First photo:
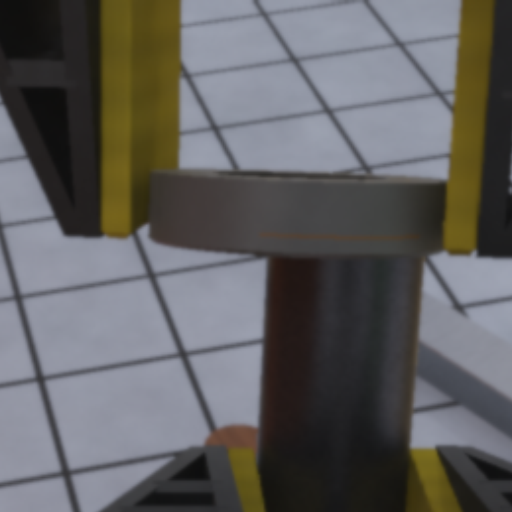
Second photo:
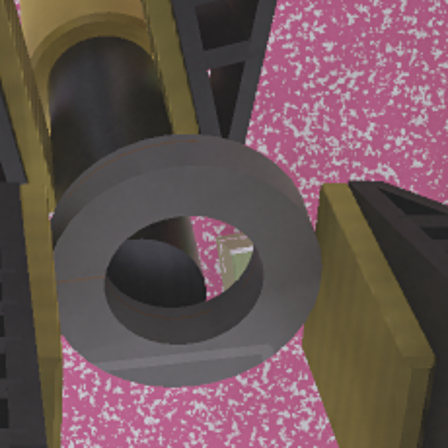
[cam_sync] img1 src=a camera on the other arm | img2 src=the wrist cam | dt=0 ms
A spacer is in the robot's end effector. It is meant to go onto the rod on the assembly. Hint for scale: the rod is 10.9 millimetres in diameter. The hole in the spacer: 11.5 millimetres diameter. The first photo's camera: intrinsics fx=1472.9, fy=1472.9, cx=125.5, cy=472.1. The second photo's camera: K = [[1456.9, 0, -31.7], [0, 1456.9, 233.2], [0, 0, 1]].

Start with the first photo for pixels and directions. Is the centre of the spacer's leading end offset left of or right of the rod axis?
left
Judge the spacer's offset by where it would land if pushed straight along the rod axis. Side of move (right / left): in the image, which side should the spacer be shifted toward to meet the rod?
Right
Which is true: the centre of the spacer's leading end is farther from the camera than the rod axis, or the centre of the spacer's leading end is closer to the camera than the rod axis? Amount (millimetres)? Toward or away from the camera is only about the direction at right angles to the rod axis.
closer, 4.7 mm
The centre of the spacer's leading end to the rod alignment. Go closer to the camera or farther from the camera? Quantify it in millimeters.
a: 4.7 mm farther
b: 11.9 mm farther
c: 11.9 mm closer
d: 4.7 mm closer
a
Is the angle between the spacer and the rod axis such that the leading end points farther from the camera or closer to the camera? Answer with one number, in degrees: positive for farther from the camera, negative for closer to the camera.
0
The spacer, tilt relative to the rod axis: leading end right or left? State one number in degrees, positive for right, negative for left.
0
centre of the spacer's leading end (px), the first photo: [296, 245]
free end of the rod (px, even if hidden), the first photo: [345, 249]
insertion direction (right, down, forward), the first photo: [-0.03, 0.97, 0.23]
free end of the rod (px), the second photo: [135, 297]
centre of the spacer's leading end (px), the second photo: [176, 246]
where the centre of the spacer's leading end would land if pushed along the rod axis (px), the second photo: [175, 242]
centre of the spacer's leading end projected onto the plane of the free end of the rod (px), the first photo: [295, 252]
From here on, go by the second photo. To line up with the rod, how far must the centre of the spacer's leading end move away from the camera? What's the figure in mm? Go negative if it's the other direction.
4.5
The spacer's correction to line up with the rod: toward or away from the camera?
Away
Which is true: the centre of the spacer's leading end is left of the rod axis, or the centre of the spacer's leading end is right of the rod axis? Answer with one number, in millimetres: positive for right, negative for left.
3.7
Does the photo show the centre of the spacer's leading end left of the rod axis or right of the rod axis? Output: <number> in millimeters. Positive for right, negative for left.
3.7
